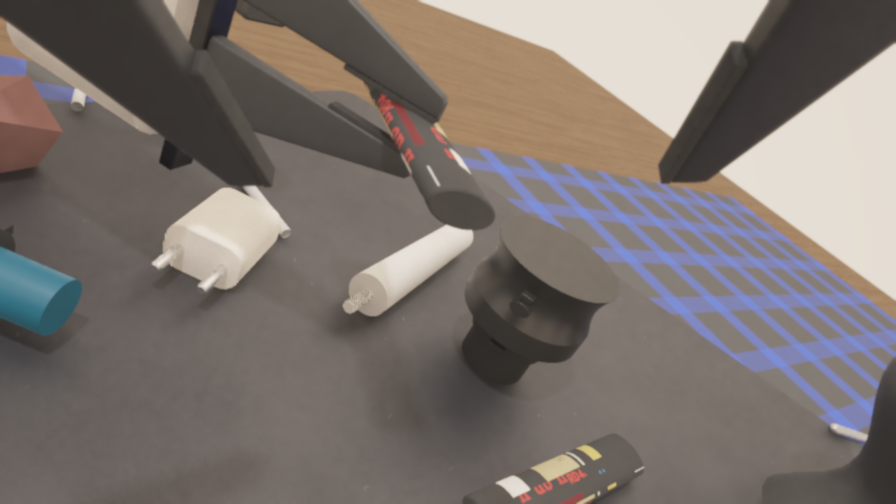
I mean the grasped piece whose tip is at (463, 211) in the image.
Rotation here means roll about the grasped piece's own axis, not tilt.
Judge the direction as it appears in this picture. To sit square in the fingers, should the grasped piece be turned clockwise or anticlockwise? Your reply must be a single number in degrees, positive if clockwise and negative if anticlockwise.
-8
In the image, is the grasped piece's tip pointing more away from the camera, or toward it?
toward
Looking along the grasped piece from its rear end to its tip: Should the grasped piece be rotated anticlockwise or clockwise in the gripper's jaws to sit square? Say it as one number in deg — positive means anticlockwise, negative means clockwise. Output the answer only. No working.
-8
